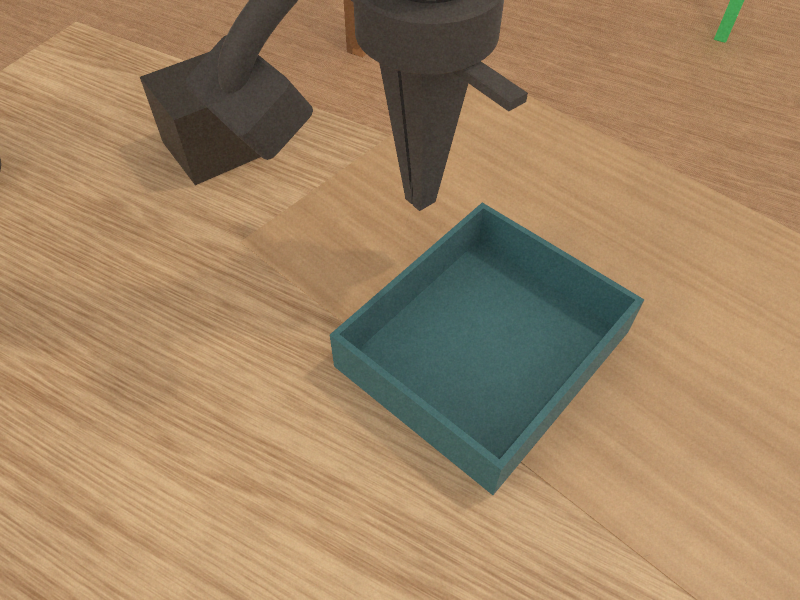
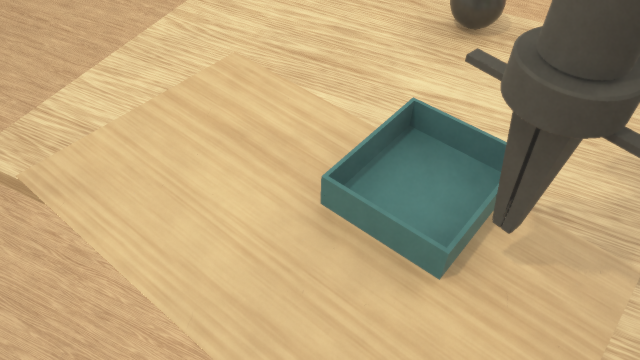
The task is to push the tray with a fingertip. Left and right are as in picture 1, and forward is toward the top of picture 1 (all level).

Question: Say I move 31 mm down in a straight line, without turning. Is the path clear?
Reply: Yes
